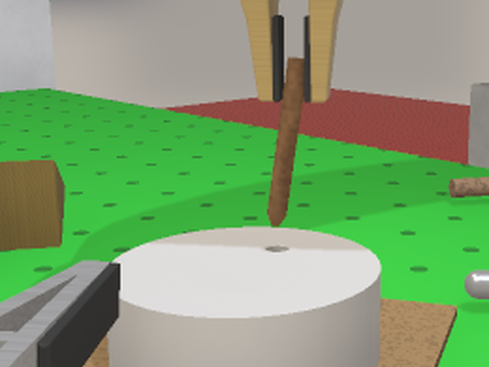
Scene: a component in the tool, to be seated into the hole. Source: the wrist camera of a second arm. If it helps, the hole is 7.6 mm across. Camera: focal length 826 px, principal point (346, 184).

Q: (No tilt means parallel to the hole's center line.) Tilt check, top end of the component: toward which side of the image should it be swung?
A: Left
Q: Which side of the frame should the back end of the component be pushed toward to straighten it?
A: Left
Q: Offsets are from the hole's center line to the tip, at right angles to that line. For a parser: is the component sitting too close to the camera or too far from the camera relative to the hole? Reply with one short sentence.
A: It is too close to the camera.
